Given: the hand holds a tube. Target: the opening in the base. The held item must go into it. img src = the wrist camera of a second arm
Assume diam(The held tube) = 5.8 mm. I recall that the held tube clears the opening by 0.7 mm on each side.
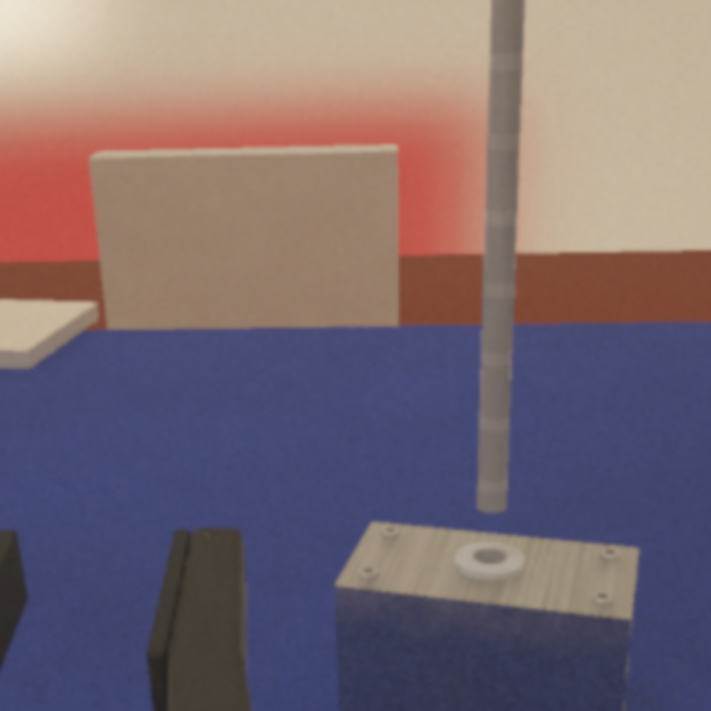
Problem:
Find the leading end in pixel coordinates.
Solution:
(491, 506)

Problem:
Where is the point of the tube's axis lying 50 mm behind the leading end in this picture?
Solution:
(499, 256)

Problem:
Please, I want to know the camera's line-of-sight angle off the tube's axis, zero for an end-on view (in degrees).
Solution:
65 deg

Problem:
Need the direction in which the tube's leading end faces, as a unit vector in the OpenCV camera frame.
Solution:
[0.03, 0.91, 0.42]

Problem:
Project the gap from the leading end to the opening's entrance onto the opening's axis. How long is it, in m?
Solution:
0.011 m

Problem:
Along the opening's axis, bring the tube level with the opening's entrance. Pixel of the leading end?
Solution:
(490, 556)
